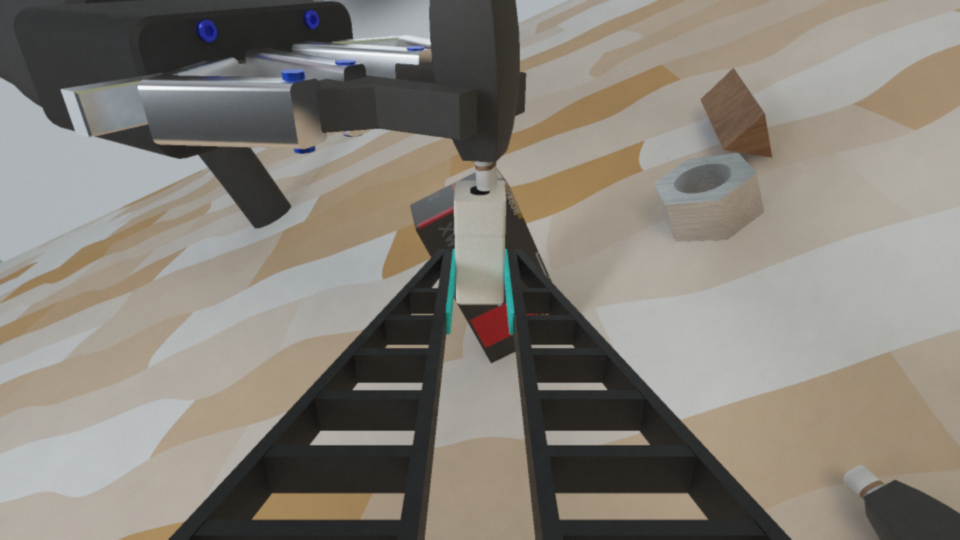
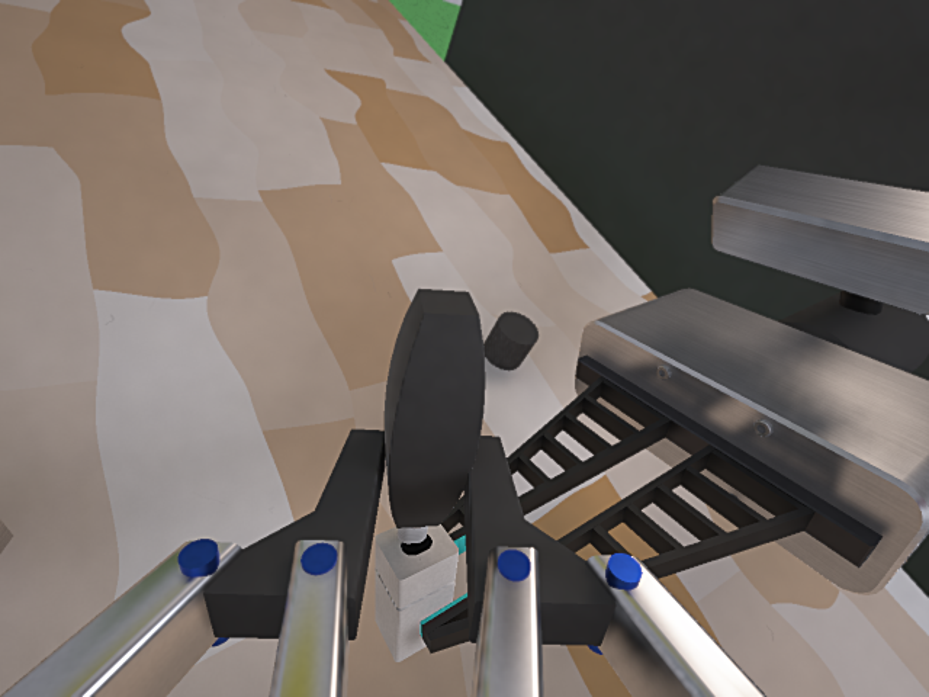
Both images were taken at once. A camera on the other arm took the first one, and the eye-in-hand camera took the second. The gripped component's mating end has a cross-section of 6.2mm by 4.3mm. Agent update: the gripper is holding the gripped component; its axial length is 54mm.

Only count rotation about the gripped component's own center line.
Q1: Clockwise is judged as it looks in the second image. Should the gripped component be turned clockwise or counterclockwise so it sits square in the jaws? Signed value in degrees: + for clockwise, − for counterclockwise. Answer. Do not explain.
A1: 10
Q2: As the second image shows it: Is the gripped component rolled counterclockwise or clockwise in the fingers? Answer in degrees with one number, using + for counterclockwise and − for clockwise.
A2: 10
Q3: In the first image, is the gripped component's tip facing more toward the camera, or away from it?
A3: away
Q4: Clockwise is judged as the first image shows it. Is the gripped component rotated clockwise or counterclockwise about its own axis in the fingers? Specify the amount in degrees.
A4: 10° counterclockwise
